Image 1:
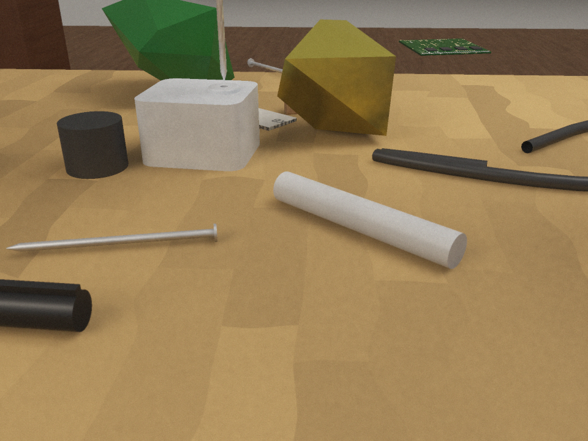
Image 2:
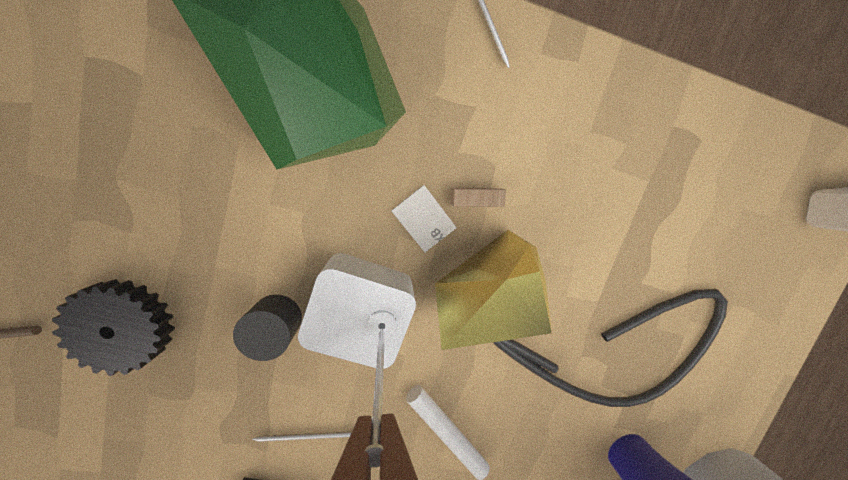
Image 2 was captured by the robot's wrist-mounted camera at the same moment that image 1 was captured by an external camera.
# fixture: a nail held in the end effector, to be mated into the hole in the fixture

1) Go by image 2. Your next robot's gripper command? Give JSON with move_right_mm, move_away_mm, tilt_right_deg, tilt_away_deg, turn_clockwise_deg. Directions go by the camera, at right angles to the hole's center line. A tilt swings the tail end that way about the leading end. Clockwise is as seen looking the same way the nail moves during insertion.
{"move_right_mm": -0.2, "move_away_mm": -0.1, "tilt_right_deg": 0, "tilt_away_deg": 0, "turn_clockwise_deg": 0}
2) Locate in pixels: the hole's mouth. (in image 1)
(224, 86)
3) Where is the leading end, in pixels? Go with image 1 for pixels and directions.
(224, 81)
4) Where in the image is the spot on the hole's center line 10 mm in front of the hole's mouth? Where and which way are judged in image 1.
(222, 65)
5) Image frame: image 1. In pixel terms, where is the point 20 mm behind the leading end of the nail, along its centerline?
(221, 38)
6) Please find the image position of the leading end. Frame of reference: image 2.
(382, 328)
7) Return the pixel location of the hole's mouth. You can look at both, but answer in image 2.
(381, 326)
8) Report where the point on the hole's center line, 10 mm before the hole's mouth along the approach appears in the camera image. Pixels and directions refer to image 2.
(381, 336)
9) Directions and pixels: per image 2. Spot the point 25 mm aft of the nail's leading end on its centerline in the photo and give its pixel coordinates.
(380, 357)
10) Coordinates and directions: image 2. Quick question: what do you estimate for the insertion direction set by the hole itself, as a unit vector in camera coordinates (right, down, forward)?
[-0.10, -0.21, 0.97]
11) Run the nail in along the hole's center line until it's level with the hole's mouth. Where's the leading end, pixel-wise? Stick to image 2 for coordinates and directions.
(382, 326)
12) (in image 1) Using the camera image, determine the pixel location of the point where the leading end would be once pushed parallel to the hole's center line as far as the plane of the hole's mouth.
(224, 86)
